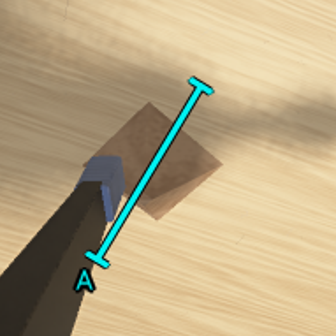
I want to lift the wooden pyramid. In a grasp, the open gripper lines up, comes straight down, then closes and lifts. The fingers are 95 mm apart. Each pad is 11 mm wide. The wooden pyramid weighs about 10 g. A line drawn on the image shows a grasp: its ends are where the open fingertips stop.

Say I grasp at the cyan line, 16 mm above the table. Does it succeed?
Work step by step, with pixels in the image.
Open fingertips: [97, 259] and [200, 86]
Way in: clear.
The fingers overlap it by 8 mm from their tips.
They meet a corner or a slope.
That's too steep for friction to hold.
Answer: No.
